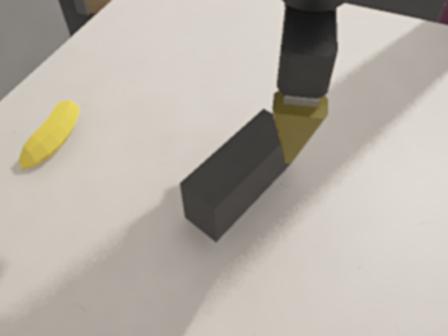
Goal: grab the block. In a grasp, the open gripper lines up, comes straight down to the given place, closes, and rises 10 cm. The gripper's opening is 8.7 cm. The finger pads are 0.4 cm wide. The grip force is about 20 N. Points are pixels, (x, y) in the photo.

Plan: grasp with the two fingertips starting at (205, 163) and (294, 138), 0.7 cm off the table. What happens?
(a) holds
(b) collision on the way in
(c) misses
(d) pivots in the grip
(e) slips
e
